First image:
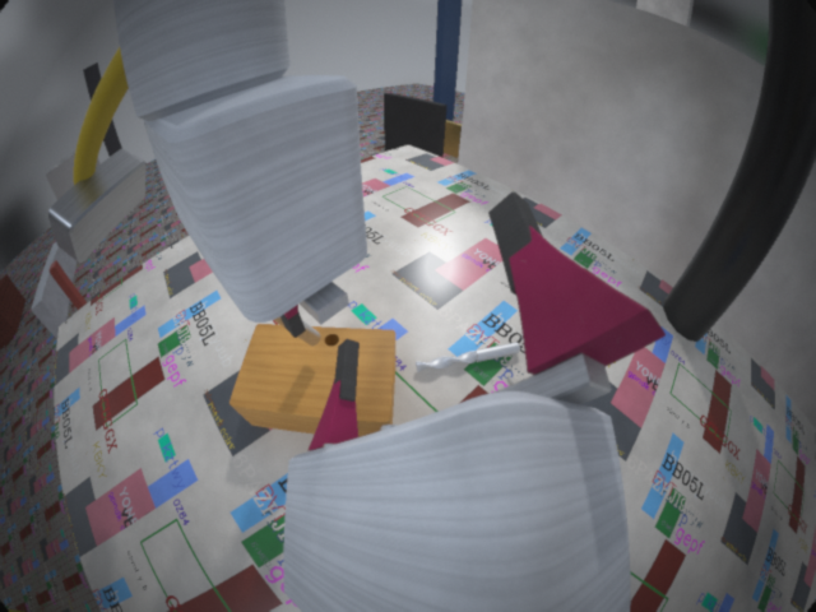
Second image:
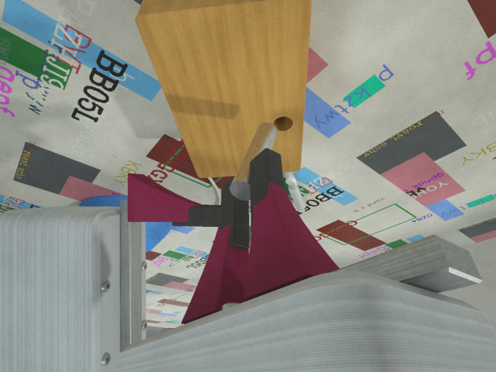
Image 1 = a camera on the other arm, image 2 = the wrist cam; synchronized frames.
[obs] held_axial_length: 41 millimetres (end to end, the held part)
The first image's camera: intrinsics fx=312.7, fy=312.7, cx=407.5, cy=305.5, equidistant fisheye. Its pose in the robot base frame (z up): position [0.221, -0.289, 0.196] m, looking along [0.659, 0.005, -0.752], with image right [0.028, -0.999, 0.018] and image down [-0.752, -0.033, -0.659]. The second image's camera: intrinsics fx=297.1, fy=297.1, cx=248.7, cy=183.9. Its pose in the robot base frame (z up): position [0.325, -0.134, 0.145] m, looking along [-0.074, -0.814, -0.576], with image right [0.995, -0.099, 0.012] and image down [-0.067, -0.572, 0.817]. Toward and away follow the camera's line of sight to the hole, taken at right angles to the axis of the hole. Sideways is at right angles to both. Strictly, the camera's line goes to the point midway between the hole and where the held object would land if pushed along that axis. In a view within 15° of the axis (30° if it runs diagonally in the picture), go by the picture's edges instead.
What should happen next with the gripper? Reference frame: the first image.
Swing the held part's back end 19° right and 7° away from the camera, pivoting on its tip. Move the held part 11 mm right and 4 mm away from the camera. Then push it straight in.
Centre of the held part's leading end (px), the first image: (313, 338)
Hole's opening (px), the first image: (331, 339)
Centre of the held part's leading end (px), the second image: (267, 131)
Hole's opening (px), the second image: (282, 124)
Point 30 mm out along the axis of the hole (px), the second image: (288, 171)
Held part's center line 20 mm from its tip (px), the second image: (256, 156)
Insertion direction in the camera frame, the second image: [-0.01, -0.82, 0.58]
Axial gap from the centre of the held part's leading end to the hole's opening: 12 mm
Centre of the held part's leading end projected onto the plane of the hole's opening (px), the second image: (266, 113)
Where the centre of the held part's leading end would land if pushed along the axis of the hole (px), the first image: (317, 349)

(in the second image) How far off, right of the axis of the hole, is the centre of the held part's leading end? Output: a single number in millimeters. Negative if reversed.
-8

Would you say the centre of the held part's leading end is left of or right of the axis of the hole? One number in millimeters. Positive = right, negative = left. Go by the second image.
-8
